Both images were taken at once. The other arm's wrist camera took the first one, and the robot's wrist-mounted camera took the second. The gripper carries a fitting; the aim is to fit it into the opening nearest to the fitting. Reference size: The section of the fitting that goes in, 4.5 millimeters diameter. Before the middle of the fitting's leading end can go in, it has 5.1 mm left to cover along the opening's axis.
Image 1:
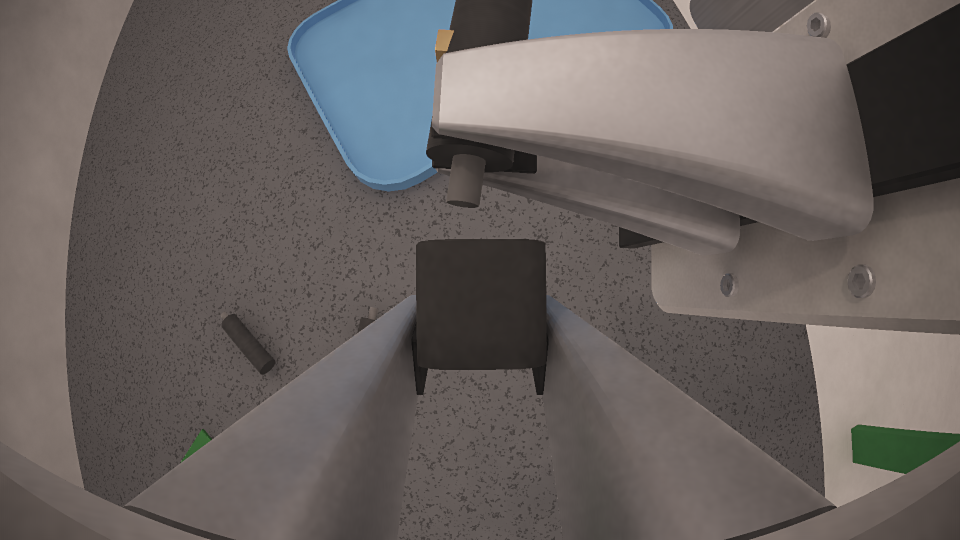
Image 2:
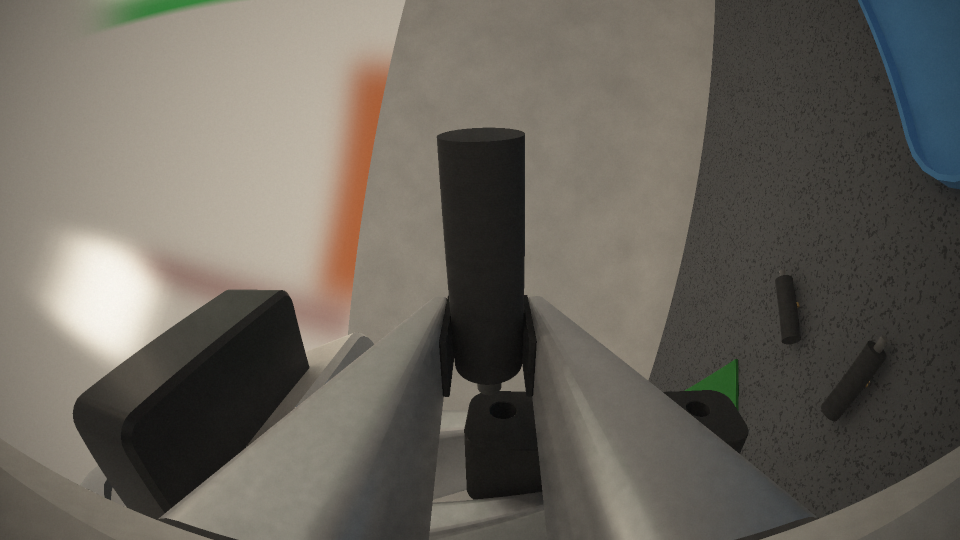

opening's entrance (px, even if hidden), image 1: [464, 244]
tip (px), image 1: [462, 204]
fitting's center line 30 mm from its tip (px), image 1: [491, 18]
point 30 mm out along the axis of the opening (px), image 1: [464, 53]
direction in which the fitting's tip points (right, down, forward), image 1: [-0.13, 0.99, -0.04]
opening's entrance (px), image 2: [503, 409]
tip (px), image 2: [489, 387]
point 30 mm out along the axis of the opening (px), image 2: [506, 260]
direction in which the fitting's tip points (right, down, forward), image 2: [0.04, 0.88, 0.47]
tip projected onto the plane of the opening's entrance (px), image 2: [489, 408]
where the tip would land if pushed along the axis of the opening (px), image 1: [462, 242]
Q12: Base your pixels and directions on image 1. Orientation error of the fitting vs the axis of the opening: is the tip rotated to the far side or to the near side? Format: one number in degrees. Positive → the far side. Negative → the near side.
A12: 1
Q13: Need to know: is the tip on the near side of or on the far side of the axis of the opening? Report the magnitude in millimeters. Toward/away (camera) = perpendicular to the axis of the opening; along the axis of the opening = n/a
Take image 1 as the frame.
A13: near side, 2.6 mm
